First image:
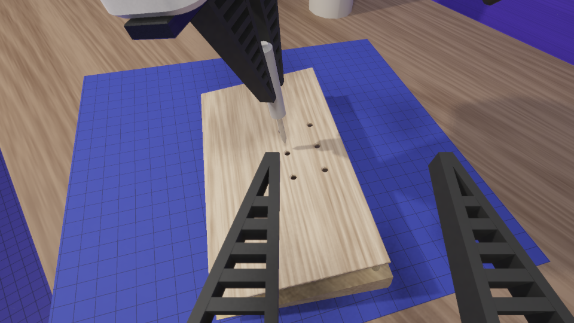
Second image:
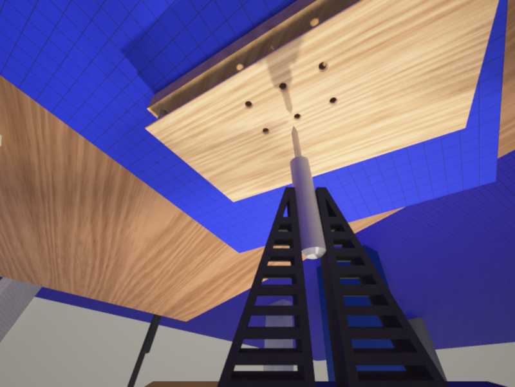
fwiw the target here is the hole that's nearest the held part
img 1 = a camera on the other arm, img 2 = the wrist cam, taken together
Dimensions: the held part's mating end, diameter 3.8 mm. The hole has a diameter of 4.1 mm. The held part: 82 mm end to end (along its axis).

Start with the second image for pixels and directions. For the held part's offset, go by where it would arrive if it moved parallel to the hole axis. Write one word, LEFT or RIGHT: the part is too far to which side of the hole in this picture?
LEFT
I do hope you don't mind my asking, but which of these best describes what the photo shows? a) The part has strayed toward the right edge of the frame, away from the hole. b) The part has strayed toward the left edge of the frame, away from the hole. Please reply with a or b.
b
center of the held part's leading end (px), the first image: (285,143)
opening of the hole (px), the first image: (287,152)
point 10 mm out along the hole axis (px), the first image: (285,143)
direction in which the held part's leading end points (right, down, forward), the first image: [0.15, 0.60, 0.79]
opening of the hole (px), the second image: (297,117)
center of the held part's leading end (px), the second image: (293,126)
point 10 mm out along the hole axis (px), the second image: (299,127)
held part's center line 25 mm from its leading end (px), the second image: (298,155)
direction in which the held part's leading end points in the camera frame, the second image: [-0.01, -0.82, 0.57]
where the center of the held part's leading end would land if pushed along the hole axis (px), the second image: (292,119)
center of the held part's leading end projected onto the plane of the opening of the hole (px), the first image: (286,149)
